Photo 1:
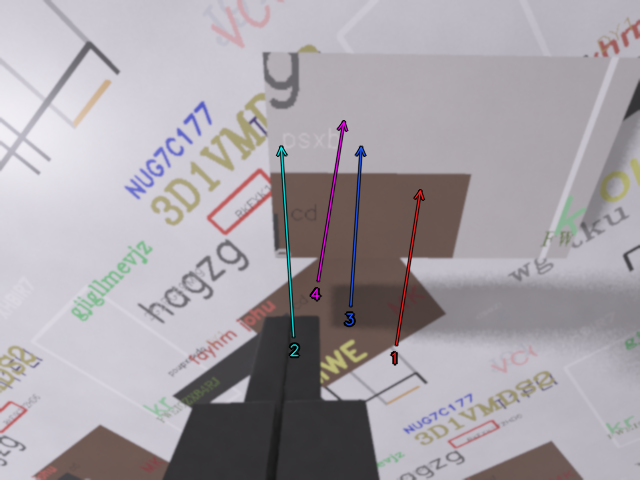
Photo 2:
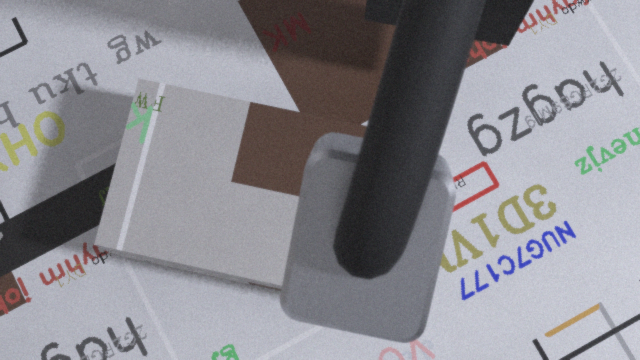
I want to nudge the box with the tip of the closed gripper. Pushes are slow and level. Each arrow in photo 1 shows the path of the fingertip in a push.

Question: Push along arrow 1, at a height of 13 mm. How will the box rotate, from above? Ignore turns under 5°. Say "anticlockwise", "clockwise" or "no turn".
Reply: no turn

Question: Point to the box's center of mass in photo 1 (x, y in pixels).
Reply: [422, 163]
